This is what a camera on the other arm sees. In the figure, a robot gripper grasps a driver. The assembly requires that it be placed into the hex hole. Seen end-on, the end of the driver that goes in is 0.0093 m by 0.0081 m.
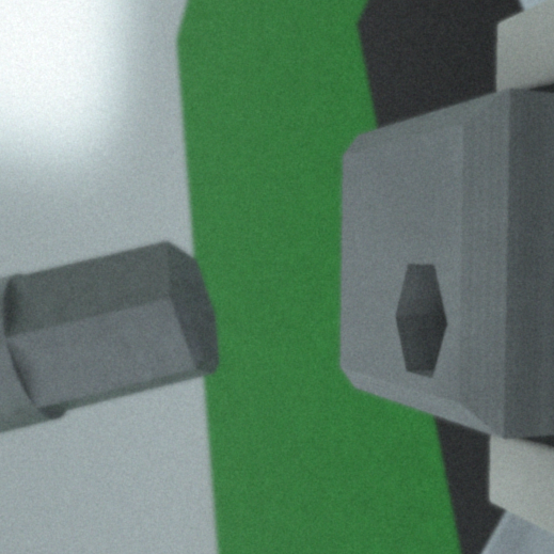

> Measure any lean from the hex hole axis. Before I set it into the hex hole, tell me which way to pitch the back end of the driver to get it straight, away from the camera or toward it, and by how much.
Toward the camera by 24°
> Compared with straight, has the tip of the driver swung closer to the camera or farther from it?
closer
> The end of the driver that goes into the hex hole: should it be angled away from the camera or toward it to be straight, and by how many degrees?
Away from the camera, 24°
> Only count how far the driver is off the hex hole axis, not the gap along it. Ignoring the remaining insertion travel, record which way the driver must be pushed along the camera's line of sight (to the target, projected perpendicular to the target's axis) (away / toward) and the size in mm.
Away, 6 mm
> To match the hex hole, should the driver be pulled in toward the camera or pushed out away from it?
Pushed out
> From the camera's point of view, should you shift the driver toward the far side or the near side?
The far side
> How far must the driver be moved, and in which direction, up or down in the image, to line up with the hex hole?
1 mm down
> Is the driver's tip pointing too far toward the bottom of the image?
No
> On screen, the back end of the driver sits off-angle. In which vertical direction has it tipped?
Down
